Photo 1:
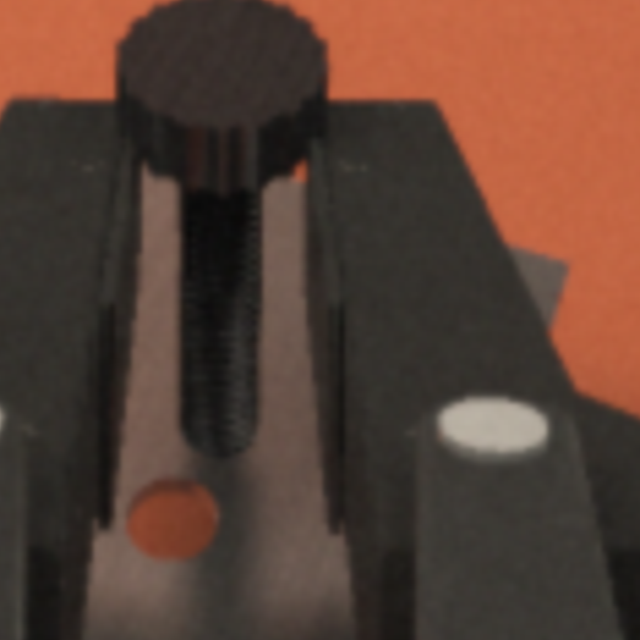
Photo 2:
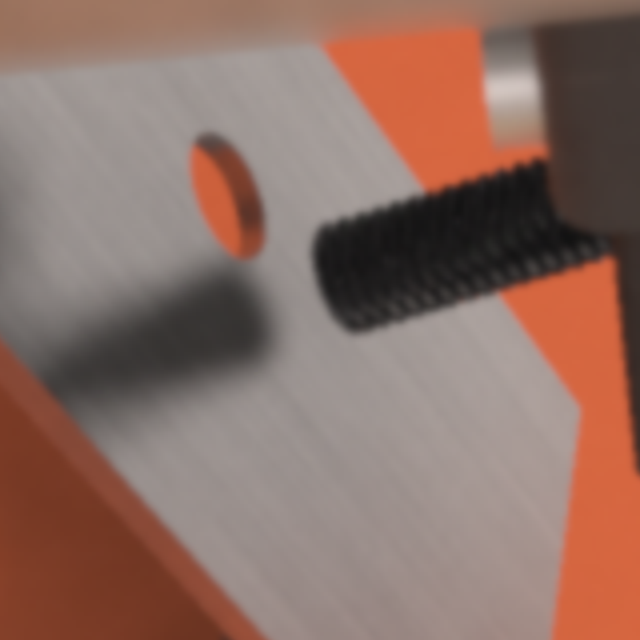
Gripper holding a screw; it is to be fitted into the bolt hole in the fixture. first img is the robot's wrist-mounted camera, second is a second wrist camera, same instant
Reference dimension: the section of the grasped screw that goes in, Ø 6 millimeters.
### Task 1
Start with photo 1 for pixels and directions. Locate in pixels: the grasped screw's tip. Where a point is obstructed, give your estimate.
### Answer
(218, 427)

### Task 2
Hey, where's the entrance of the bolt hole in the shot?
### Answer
(171, 518)

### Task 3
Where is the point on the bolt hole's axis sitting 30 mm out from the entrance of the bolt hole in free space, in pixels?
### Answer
(168, 199)

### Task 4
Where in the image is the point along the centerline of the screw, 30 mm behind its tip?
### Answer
(221, 91)

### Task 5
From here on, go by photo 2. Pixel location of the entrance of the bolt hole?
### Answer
(228, 195)

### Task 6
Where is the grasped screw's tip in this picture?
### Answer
(338, 280)

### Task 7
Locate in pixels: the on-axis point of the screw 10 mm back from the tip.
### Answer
(517, 225)

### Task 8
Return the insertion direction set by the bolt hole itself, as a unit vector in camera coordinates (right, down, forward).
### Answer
[-0.89, 0.23, 0.38]

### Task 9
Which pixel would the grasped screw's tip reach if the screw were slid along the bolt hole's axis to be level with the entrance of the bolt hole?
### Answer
(291, 296)

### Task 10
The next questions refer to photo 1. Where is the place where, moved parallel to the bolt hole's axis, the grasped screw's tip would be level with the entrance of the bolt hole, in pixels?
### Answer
(218, 453)

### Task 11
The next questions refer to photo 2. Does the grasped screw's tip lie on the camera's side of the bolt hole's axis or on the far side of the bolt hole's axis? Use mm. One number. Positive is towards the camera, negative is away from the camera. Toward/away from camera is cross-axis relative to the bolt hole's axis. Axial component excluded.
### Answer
-3

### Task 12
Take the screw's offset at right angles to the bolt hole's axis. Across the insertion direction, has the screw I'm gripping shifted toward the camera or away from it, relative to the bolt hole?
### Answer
It has shifted away from the camera.

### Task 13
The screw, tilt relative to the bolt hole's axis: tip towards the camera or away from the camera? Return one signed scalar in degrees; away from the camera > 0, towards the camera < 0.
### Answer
-3

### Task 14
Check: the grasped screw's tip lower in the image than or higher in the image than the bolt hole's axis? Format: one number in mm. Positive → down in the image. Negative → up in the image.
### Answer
6

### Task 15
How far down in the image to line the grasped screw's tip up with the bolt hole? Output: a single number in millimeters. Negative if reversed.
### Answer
-6
